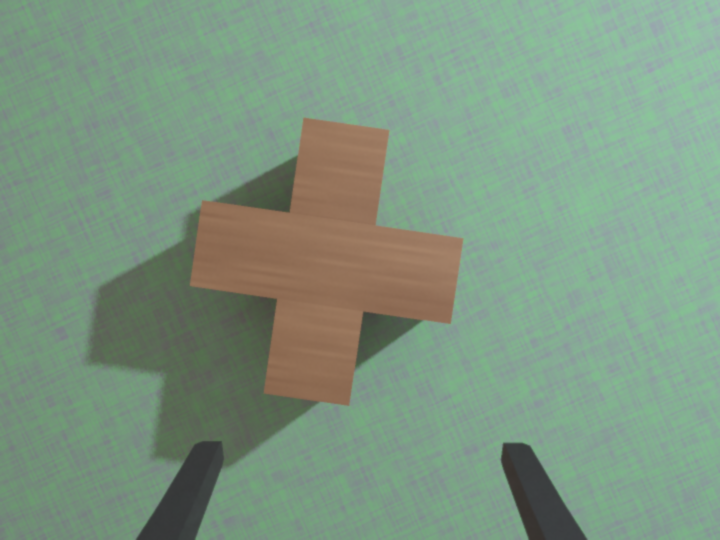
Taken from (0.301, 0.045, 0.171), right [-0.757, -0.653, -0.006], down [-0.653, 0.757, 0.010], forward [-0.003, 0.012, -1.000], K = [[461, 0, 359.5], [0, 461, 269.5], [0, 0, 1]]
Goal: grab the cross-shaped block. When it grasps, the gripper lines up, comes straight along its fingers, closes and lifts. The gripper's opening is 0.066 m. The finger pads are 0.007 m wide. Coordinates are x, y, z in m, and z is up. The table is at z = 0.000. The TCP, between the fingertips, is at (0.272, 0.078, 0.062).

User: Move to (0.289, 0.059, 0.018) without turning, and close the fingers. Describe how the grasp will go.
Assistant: It's held firmly, and lifts cleanly.

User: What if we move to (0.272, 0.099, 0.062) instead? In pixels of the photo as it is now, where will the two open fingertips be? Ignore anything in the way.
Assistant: (166, 515) and (444, 517)

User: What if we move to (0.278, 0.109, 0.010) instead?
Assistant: (197, 444) and (385, 445)

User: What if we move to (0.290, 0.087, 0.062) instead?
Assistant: (142, 429) and (420, 430)

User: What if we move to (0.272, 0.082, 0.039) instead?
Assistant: (238, 427) and (469, 428)

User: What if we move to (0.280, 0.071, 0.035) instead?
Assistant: (246, 378) and (470, 379)

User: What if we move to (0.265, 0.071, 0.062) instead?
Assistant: (267, 446) and (546, 447)

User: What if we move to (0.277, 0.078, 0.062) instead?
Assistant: (207, 436) and (485, 437)
